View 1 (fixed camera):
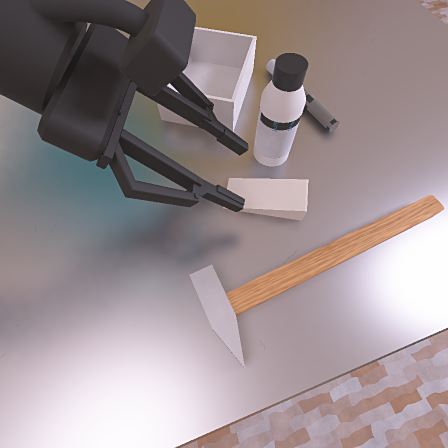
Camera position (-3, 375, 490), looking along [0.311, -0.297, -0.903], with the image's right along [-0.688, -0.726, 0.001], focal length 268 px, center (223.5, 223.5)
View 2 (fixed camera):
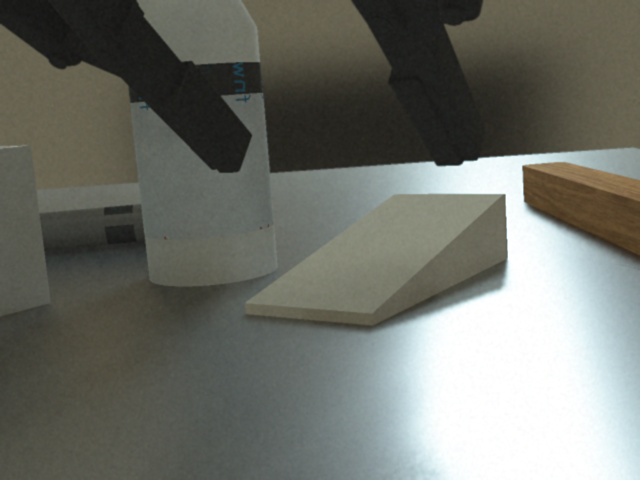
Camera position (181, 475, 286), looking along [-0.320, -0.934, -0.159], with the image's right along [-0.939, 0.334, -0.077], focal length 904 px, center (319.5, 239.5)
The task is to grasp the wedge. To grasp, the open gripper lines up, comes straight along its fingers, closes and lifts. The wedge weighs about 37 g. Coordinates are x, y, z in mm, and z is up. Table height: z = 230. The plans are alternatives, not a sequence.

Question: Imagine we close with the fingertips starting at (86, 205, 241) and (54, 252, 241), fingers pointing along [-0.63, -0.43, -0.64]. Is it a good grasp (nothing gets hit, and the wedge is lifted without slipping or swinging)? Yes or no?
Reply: Yes

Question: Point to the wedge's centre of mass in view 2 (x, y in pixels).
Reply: (405, 252)

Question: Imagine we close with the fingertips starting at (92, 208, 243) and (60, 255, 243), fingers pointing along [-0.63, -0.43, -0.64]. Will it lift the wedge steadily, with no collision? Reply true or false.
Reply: true

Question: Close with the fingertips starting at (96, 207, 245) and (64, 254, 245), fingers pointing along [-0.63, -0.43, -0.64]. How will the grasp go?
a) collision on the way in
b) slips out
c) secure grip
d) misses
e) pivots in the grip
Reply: b

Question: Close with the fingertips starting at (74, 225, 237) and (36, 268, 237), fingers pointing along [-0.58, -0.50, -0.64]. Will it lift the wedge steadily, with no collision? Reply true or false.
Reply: false

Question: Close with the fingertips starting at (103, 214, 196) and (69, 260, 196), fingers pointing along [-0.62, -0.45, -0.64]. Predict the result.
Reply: A finger hits the table on the way in.

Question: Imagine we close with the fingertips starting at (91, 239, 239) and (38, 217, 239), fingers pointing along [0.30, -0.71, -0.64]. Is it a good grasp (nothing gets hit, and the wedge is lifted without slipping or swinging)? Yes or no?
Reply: No
